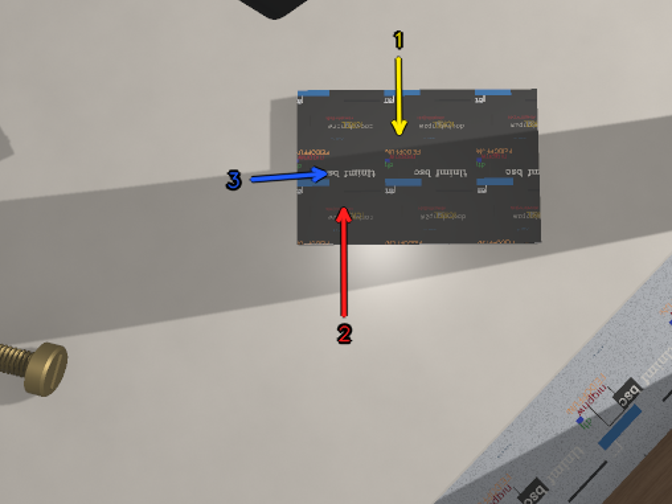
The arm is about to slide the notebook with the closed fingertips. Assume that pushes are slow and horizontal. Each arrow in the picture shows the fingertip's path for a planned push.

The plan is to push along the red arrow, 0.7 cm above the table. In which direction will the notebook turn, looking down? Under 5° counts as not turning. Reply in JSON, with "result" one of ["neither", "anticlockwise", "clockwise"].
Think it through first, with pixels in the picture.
The push goes from (344, 315) to (343, 209).
In the picture, it goes mostly up.
The center of mass is at (417, 167).
The push's line passes left of the center of mass.
Pushing up, left of the center of mass, turns it clockwise.
Answer: {"result": "clockwise"}
